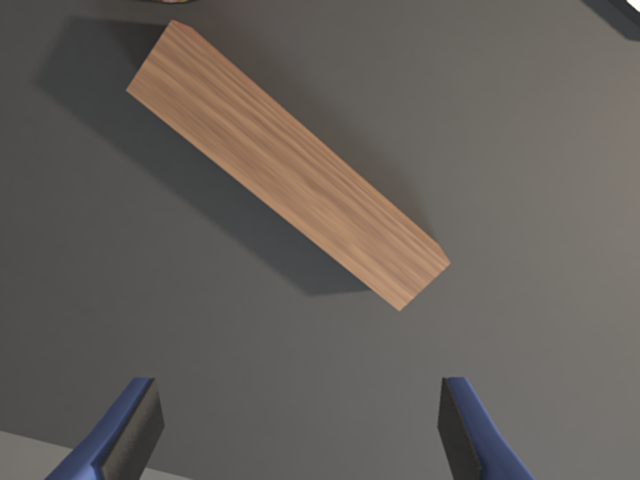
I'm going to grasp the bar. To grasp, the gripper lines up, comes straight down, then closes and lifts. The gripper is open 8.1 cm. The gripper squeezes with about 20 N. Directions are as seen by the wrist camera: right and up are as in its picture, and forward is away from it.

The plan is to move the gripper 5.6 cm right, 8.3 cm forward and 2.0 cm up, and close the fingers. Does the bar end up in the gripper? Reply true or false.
false

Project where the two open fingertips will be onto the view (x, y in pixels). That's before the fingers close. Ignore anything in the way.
(340, 296) and (507, 295)
